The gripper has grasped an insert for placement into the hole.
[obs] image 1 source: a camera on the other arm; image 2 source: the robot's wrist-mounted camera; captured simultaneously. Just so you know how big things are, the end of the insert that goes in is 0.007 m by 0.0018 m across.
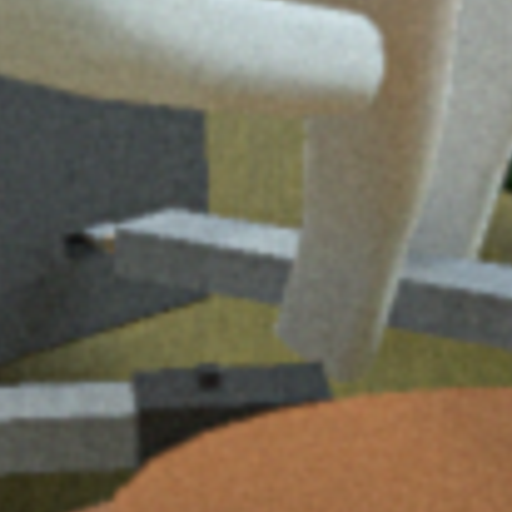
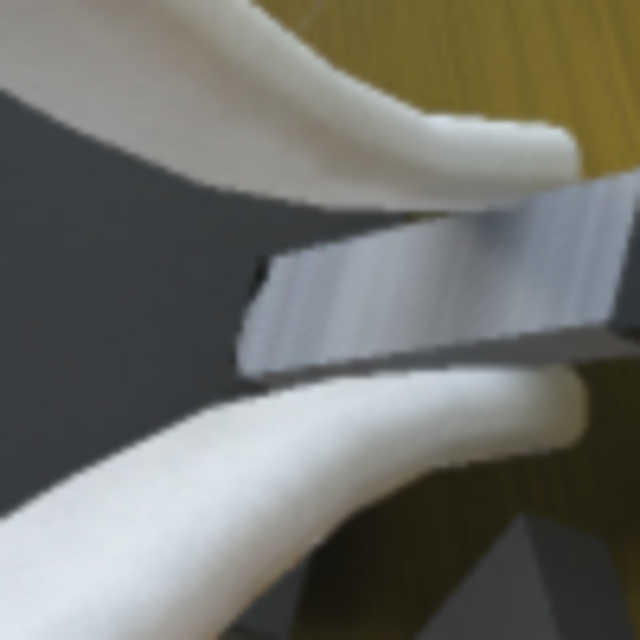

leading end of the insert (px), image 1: (94, 232)
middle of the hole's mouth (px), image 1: (92, 243)
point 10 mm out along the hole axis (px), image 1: (166, 258)
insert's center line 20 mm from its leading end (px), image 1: (255, 261)
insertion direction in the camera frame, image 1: [-0.75, -0.15, 0.65]
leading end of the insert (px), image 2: (246, 334)
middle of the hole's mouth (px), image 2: (262, 317)
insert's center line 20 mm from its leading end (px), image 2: (380, 310)
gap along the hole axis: 2.3 mm
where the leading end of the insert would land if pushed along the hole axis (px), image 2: (233, 335)
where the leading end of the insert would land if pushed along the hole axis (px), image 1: (77, 229)

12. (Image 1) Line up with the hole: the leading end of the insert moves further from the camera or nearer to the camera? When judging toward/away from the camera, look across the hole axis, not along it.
further

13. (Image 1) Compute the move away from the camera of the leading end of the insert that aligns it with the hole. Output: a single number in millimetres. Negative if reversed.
2.6

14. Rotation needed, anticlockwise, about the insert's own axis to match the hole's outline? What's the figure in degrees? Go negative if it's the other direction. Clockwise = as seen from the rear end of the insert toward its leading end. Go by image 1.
1

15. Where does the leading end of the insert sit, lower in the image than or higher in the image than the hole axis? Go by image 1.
higher

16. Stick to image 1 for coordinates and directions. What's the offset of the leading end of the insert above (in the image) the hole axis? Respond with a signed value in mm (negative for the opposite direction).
1.1

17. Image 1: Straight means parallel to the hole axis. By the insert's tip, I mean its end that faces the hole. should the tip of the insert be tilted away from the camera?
yes

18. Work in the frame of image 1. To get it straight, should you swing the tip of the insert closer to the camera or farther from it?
farther
